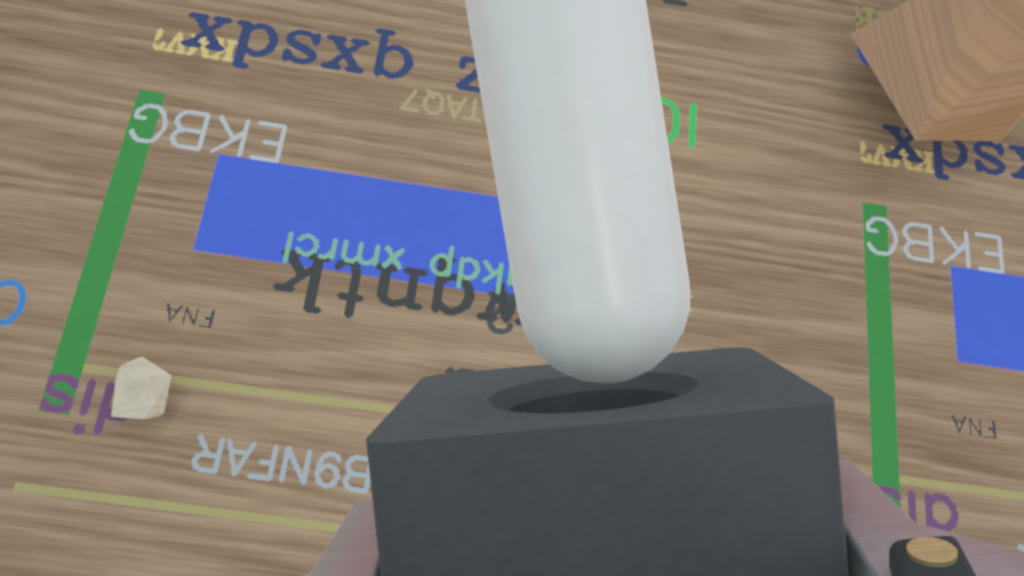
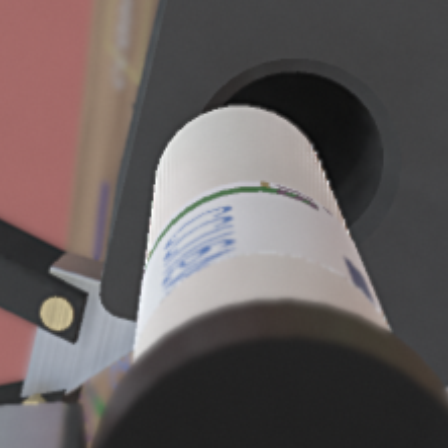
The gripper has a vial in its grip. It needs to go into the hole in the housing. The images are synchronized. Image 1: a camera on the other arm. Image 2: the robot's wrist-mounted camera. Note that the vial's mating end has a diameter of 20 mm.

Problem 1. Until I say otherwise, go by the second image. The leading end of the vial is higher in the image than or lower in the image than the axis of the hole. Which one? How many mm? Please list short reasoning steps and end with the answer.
Tip at [237, 176], hole at [294, 162]
Gap along the axis ≈ 2.2 mm
Pushed straight in, it lands at [237, 172]
Its miss has a component of 10.4 px toward the bottom of the picture
Scale that way ≈ 7.88 px/mm
Offset = 10.4 / 7.88 = 1.3 mm
So: Lower, 1.3 mm
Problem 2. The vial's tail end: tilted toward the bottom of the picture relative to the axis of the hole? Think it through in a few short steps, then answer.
Tip at [237, 176]
50 mm back along its center line: [249, 264]
If it were straight, that would be at [252, 300]
The difference has a component of 35.4 px toward the top of the picture
At about 10.05 px/mm, that's 35.4 / 10.05 = 3.5 mm
Its tail end leans asin(3.5 / 50) = 4° that way, so its tip points toward the bottom of the picture
So: No
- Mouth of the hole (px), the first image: [591, 390]
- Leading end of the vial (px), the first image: [616, 379]
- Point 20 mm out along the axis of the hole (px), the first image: [576, 230]
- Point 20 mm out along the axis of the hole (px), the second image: [304, 203]
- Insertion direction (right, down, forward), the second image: [0.08, -0.15, 0.99]
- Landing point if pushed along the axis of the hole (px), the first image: [617, 398]
